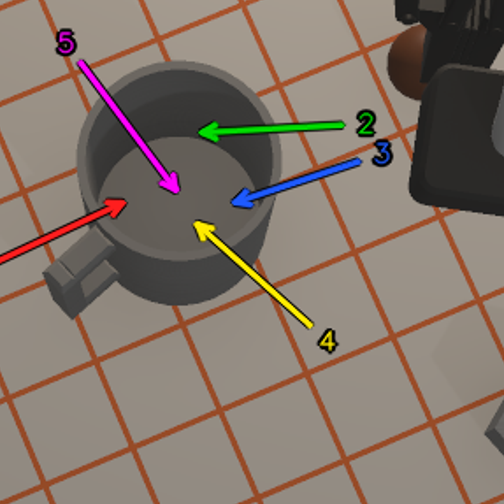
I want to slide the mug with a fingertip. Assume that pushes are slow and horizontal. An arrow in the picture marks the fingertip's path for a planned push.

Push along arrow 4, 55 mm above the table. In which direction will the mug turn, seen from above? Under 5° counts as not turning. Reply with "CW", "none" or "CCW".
none
